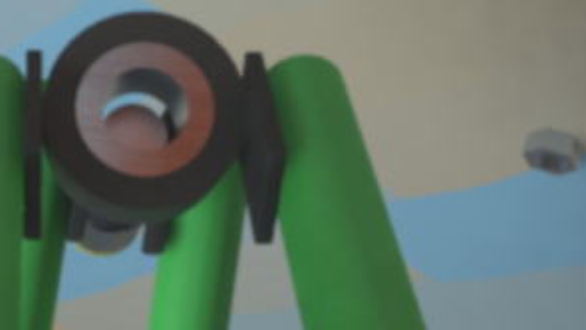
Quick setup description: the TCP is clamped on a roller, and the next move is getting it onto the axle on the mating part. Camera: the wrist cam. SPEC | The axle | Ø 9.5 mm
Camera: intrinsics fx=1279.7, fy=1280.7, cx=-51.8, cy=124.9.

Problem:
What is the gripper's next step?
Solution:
It's lined up and straight, so guide it straight on.
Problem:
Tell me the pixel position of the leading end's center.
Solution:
[135, 131]
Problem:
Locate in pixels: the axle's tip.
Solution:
[133, 135]
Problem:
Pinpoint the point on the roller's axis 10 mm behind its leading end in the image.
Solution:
[141, 116]
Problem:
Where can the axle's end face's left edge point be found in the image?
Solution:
[100, 136]
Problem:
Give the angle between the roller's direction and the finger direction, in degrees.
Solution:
49 degrees
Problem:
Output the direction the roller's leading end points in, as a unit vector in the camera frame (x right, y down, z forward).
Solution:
[0.06, 0.22, 0.97]
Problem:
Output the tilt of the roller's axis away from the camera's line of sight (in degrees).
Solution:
13 degrees
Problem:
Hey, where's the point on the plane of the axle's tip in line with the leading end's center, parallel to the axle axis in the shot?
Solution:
[135, 132]
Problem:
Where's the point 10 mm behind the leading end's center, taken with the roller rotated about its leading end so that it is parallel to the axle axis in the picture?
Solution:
[141, 116]
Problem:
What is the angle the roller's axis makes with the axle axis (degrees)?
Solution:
0 degrees
